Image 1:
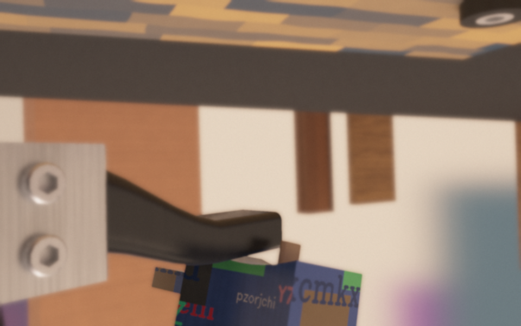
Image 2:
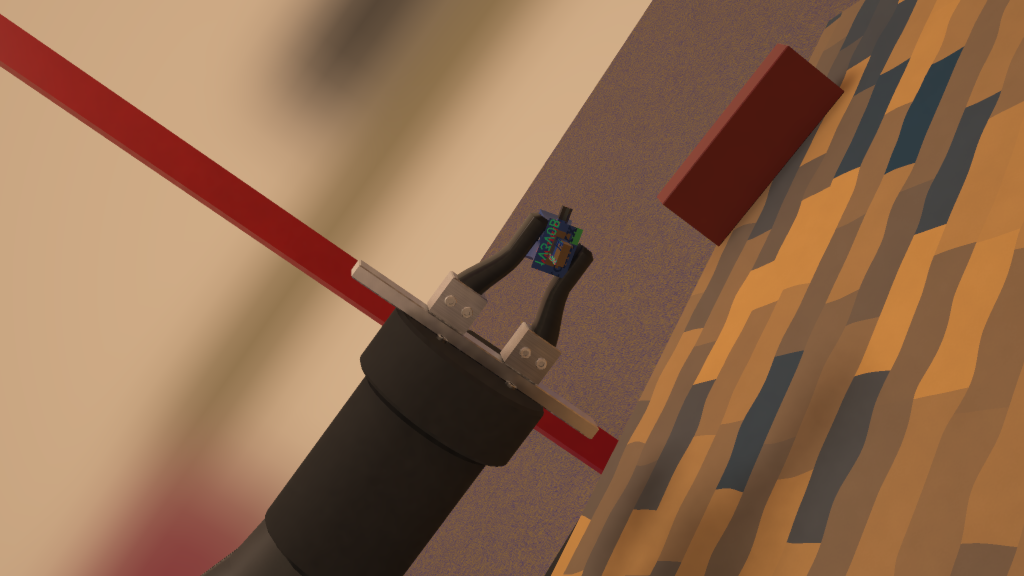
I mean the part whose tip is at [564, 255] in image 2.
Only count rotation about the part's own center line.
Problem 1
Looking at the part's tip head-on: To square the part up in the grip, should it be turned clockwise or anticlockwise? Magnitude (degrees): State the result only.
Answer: clockwise, 16°
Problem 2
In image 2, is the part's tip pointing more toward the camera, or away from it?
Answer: toward
